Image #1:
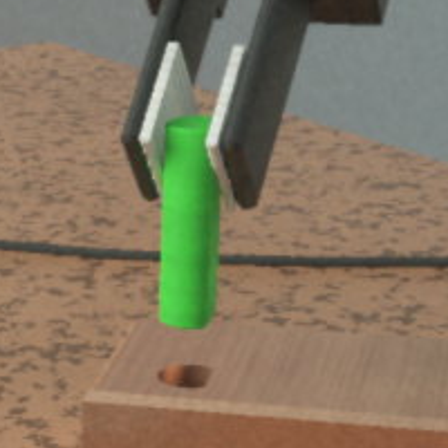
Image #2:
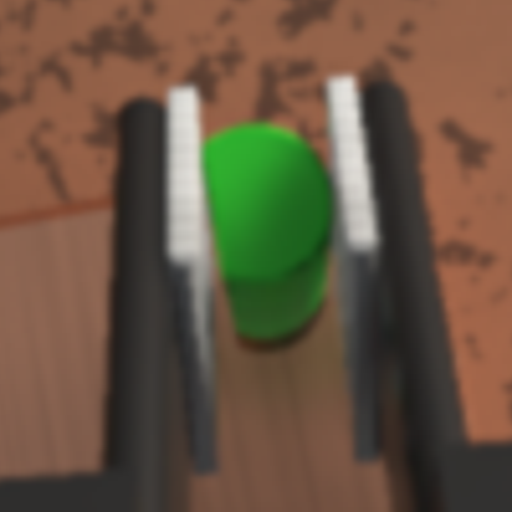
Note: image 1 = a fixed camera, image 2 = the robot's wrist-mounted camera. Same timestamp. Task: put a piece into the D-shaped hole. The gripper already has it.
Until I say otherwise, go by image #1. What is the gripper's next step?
It's lined up and straight, so guide it straight in.
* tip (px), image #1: (192, 319)
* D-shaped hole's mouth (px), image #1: (190, 376)
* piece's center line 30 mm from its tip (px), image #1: (199, 150)
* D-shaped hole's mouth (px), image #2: (263, 291)
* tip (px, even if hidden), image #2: (262, 273)
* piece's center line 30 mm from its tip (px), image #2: (256, 215)
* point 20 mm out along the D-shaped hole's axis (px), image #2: (260, 258)
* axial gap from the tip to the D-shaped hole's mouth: 10.7 mm
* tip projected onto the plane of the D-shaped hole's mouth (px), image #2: (264, 290)
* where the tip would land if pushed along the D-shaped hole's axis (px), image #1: (190, 376)

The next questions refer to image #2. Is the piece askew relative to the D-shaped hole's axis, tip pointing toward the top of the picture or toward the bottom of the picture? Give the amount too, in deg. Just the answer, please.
0°
